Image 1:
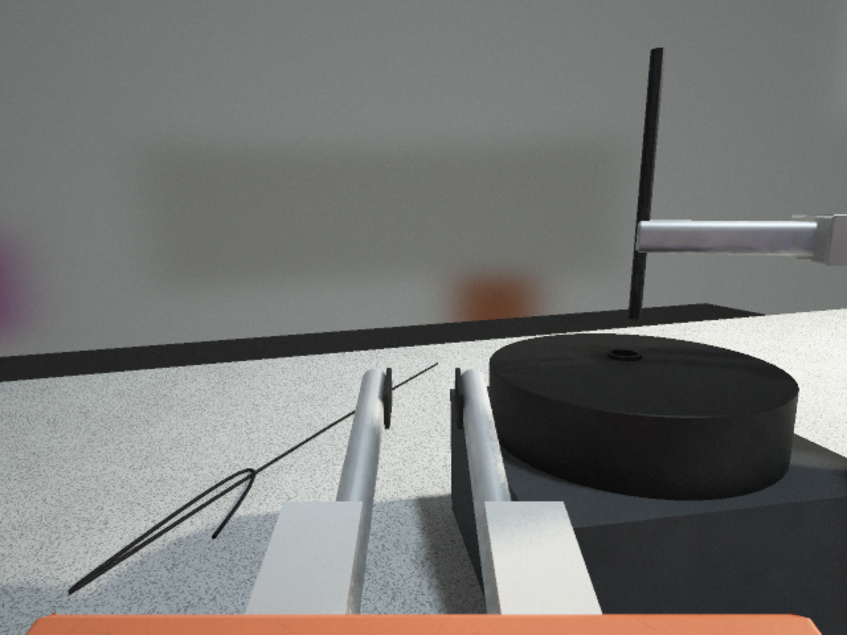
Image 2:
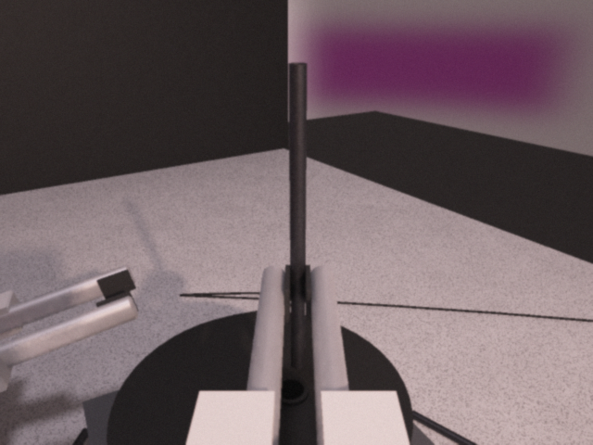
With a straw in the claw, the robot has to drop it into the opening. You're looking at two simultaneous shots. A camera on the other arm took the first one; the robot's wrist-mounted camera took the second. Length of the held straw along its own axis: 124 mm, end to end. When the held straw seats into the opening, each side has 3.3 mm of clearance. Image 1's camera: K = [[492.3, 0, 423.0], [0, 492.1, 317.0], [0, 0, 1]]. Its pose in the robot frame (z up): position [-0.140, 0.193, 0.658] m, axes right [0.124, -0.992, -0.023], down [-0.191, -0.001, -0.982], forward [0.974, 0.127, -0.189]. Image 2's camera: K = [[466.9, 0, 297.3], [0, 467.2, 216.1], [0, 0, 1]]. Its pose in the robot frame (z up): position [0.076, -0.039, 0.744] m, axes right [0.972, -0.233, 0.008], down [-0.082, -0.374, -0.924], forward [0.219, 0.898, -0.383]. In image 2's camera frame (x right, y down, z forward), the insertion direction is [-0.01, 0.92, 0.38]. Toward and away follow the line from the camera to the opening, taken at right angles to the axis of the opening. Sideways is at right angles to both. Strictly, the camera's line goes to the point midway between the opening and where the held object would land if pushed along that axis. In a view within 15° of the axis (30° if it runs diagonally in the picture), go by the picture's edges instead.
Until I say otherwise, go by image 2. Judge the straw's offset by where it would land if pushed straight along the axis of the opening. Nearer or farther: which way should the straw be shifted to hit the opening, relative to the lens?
Farther
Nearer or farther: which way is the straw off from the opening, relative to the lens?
Nearer
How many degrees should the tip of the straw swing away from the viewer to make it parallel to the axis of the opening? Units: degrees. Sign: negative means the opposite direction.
-1
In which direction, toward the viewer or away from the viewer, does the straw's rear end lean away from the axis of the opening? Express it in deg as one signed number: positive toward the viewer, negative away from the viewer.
1
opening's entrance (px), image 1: [624, 352]
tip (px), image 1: [634, 318]
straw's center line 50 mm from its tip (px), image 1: [643, 216]
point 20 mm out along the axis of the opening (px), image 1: [626, 314]
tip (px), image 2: [297, 364]
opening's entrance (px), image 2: [290, 389]
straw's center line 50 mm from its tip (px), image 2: [297, 263]
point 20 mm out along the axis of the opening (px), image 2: [290, 353]
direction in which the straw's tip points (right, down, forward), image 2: [0.00, 0.91, 0.41]
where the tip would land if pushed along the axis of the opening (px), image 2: [297, 395]
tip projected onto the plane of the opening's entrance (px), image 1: [632, 351]
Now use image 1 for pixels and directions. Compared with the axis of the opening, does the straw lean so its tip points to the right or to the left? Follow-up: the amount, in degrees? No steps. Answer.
left, 1°
